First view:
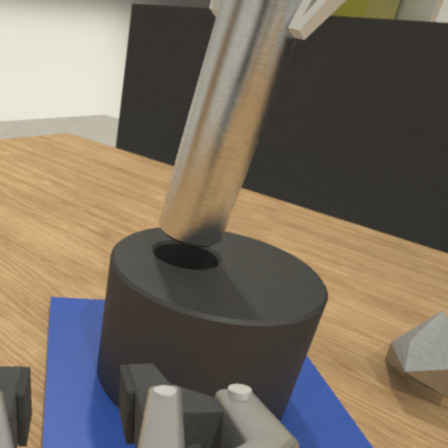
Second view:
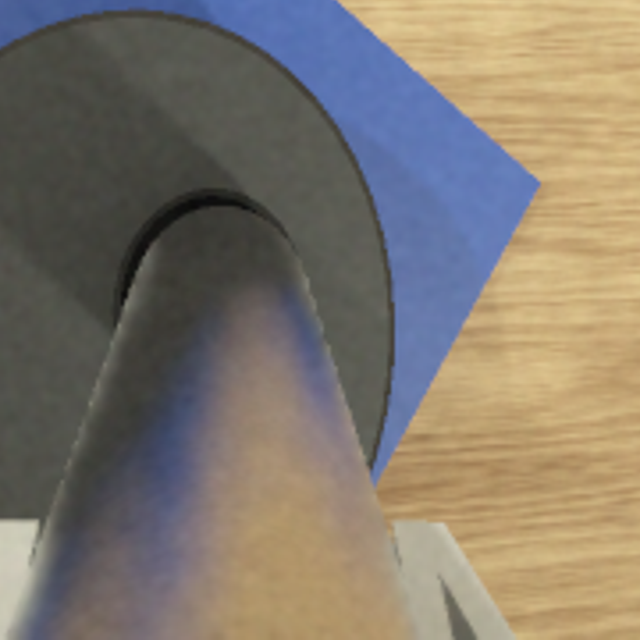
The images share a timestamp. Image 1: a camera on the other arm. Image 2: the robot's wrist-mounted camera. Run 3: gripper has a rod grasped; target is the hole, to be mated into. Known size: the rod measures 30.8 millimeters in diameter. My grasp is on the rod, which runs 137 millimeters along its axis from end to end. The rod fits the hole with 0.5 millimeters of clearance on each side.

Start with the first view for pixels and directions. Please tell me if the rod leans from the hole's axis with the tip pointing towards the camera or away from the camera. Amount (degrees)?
4 degrees away
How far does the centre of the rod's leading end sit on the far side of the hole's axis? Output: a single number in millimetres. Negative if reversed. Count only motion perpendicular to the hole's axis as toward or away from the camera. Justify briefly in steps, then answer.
The first view: tip at [189, 232], hole at [186, 253]
The second view: tip at [220, 311], hole at [210, 301]
Let g be the gap along the axis, d the offset away from the first view's camera, and s the offset to the right in the first view
s ≈ -0.9 mm
In the first view it looks 10.0 mm out along the axis: 0.92 g + 0.39 d = 10.0
In the second view it looks 2.0 mm out along the axis: 0.23 g + 0.97 d + 0.1 s = 2.0
Solving: g = 11.1 mm, d = -0.5 mm
Answer: -0.5
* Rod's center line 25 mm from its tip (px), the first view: [205, 183]
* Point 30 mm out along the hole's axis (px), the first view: [199, 194]
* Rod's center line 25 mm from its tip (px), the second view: [219, 357]
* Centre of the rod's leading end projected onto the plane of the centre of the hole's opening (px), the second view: [213, 295]
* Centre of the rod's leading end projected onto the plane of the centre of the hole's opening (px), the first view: [184, 254]
